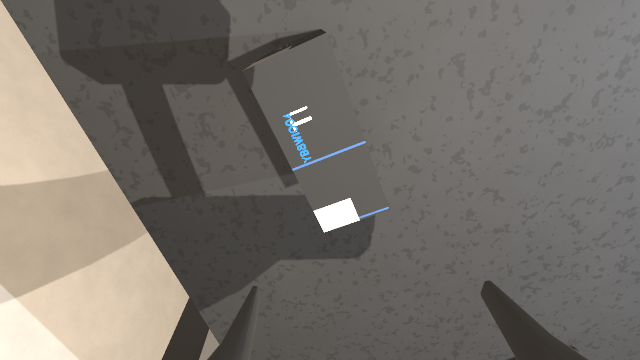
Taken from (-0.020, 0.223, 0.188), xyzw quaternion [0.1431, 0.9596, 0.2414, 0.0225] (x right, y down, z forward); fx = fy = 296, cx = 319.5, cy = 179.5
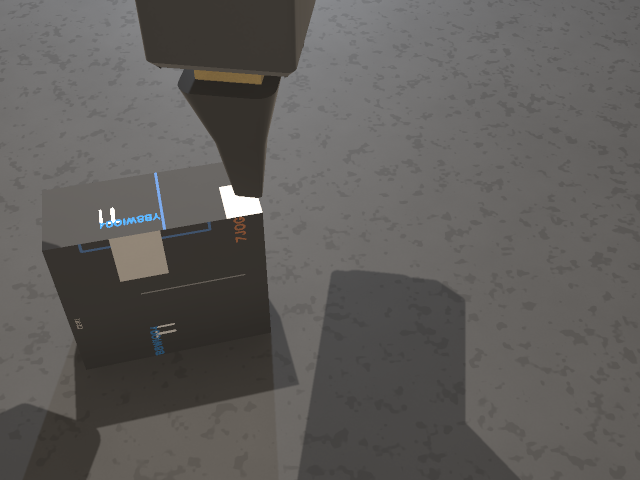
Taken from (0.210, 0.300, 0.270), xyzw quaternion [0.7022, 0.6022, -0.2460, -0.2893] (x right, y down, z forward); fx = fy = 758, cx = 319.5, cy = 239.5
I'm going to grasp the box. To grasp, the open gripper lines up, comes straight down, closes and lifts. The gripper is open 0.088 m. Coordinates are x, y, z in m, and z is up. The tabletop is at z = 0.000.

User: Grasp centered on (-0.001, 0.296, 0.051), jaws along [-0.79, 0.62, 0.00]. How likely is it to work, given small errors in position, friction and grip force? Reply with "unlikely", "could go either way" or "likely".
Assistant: unlikely
